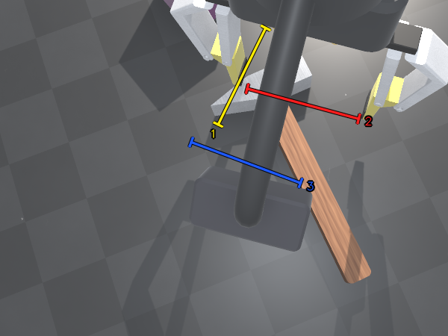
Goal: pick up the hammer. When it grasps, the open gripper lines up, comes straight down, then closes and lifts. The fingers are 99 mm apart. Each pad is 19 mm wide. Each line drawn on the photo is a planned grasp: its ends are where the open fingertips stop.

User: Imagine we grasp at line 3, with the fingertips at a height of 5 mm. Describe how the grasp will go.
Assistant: A finger hits the hammer on the way in.
